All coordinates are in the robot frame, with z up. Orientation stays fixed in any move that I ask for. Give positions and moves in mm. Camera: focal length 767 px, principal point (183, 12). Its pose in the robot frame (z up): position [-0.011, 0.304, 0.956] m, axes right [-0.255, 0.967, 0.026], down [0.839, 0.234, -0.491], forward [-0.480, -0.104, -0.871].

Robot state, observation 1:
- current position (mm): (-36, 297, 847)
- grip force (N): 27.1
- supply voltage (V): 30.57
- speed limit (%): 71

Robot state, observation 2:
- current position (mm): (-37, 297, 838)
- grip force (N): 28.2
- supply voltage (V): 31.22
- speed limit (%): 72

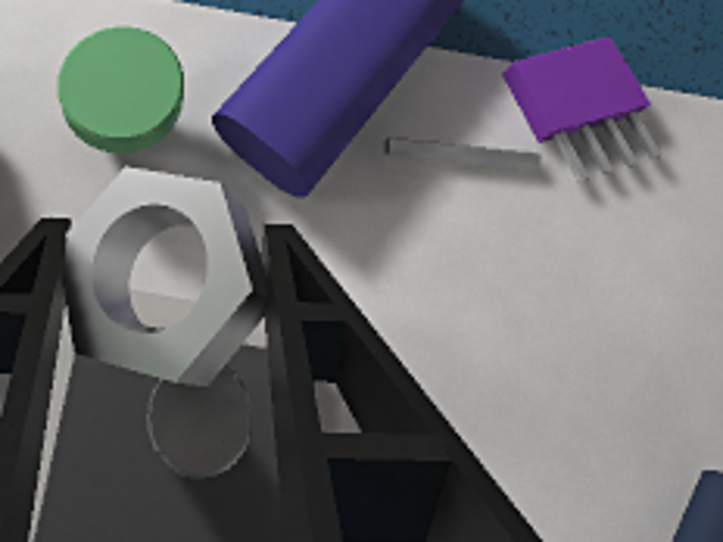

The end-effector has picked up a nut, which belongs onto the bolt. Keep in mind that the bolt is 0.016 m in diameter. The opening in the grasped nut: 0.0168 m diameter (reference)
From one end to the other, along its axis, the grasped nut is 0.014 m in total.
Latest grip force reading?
28.2 N
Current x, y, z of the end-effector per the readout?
(-37, 297, 838)
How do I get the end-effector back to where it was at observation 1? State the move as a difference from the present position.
(1, 0, 9)
